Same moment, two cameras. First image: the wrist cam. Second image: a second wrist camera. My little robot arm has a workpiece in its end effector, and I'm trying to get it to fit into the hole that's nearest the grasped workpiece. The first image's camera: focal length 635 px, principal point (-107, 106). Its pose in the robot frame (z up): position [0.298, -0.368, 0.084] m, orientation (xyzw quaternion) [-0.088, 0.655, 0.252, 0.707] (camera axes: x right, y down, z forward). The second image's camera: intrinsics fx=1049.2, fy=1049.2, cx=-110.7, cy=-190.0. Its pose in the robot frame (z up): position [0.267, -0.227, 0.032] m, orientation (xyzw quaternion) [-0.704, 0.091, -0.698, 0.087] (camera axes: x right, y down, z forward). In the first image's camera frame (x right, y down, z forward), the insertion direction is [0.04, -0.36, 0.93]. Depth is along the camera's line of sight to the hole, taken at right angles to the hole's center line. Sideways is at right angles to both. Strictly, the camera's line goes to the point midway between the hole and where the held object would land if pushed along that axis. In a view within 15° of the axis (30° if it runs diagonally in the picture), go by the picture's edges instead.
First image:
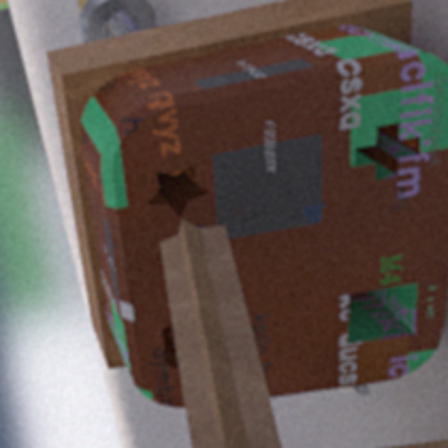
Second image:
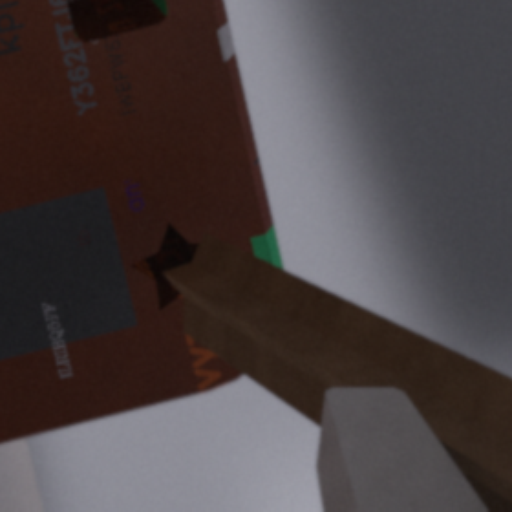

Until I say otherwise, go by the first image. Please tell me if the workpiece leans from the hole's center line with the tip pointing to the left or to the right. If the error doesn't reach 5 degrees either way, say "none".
right
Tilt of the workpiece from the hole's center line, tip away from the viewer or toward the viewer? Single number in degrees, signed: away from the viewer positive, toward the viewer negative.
-7
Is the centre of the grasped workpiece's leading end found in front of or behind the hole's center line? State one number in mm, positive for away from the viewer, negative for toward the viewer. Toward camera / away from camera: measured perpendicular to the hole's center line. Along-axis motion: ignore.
3.0
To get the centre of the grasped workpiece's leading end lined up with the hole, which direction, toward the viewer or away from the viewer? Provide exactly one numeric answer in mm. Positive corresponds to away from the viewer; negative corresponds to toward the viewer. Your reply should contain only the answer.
-3.0
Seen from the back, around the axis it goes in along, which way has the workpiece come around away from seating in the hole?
Clockwise
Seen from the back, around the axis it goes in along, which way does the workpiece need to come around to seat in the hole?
Counterclockwise
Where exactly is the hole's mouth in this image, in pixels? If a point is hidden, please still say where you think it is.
(177, 190)
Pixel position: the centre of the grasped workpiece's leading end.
(195, 237)
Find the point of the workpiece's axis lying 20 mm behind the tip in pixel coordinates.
(216, 341)
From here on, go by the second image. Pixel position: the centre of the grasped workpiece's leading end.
(205, 283)
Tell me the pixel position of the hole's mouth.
(179, 267)
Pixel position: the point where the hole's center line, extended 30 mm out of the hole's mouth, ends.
(275, 448)
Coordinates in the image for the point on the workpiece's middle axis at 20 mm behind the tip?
(307, 342)
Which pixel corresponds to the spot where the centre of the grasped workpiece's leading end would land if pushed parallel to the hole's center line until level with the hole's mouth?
(179, 237)
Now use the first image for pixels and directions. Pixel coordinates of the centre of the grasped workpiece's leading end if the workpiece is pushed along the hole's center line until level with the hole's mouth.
(174, 208)
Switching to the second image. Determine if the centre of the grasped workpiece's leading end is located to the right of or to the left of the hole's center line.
right
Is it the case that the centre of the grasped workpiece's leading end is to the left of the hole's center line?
no
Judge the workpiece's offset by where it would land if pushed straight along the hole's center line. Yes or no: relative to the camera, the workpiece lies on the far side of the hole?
No
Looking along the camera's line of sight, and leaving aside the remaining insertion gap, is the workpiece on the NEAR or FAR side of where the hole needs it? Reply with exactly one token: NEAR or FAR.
NEAR
